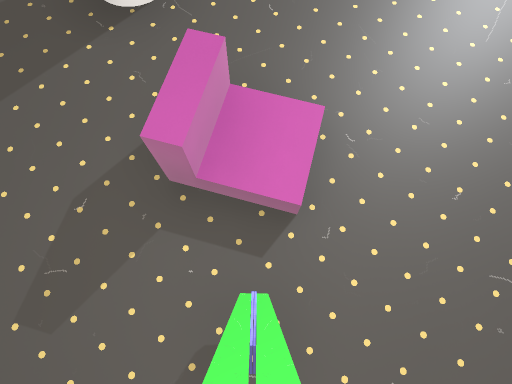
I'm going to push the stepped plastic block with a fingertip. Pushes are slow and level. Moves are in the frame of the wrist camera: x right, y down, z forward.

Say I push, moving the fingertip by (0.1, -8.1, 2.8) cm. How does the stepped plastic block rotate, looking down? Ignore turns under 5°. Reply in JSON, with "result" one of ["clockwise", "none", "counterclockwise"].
{"result": "counterclockwise"}
